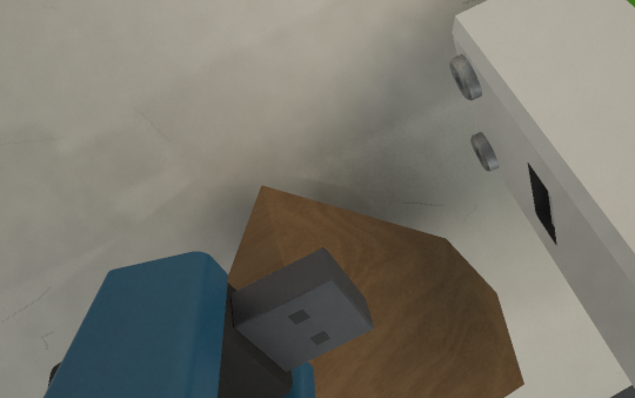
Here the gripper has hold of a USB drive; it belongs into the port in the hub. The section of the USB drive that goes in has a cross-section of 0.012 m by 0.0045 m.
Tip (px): (350, 288)
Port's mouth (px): (542, 205)
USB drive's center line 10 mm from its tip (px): (273, 327)
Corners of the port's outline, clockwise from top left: (527, 160), (550, 194), (557, 247), (535, 214)
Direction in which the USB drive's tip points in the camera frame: [0.89, -0.46, -0.06]
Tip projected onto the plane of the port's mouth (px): (546, 197)
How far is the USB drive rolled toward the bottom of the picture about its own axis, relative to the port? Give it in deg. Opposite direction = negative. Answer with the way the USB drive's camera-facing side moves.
-8
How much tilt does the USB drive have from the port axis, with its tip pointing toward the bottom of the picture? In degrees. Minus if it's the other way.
-2
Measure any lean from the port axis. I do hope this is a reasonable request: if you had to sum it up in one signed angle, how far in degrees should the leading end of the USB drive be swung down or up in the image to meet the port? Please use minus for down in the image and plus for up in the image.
-2°
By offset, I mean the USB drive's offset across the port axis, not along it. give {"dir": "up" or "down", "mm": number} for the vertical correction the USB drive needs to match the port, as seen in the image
{"dir": "down", "mm": 0.6}
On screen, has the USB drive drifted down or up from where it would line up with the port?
Up
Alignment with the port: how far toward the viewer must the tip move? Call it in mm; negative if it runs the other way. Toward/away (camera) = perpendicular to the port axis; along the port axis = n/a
-4.1
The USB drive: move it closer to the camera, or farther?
Farther
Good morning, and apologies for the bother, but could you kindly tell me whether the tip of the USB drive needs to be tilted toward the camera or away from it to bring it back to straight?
Away
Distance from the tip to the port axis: 4.1 mm
